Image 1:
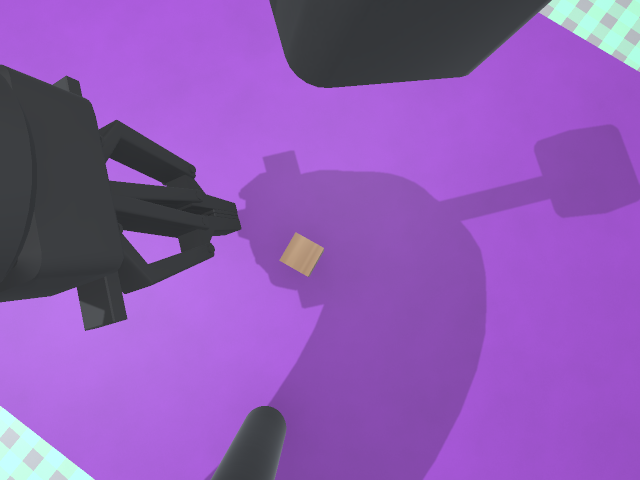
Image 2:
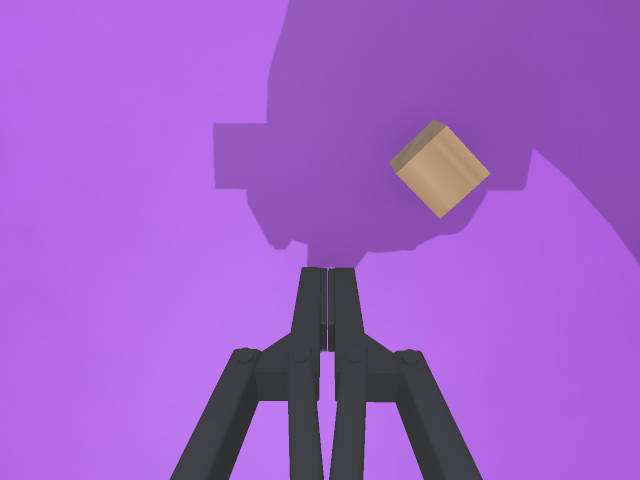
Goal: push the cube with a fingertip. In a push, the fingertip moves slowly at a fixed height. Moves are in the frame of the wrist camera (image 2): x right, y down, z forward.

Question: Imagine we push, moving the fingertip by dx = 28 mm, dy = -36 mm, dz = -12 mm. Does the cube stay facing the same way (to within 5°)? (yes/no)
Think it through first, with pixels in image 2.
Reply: The push goes from [327, 282] to [416, 172].
In image 2, it goes mostly up.
The center of mass is at [436, 167].
The push's line passes left of the center of mass.
Pushing up, left of the center of mass, turns it clockwise.
Answer: no
